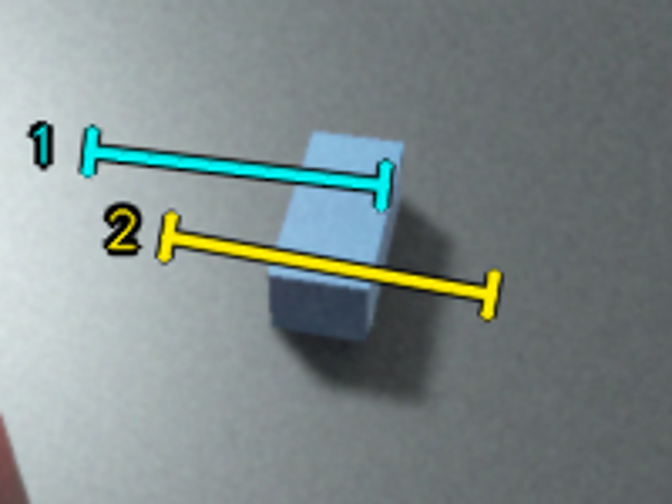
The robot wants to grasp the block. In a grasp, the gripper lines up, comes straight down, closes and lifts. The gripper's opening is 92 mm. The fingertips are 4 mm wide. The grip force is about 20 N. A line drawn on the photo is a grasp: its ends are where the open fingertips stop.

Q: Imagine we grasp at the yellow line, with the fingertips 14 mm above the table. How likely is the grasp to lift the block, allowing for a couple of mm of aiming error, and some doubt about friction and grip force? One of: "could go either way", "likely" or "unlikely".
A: likely
